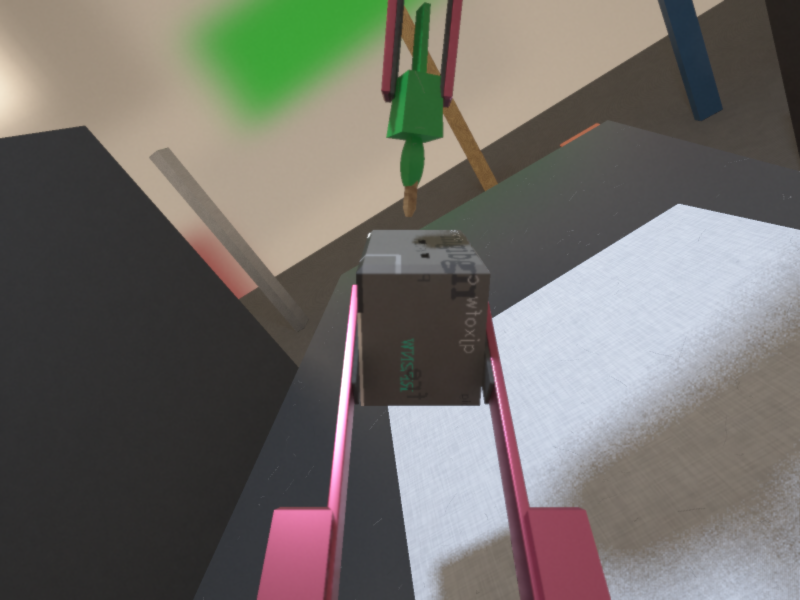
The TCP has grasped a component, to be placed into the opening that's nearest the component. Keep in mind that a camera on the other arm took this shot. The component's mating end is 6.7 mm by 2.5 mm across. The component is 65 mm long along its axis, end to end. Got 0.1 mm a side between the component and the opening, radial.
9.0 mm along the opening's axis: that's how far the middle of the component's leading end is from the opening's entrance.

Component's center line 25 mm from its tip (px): (413, 141)
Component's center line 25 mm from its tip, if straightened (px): (408, 139)
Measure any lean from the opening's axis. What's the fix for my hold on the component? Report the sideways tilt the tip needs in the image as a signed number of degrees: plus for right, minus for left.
4°
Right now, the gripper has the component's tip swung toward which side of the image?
Left
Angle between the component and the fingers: 1 deg
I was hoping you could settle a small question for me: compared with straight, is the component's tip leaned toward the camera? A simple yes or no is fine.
Yes
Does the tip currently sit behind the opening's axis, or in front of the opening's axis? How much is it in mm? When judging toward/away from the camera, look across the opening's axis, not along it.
0.4 mm in front
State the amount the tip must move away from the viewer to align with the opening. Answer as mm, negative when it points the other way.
0.4
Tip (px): (408, 216)
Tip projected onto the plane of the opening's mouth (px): (408, 242)
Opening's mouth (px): (422, 242)
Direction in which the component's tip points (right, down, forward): [-0.07, 0.98, 0.20]
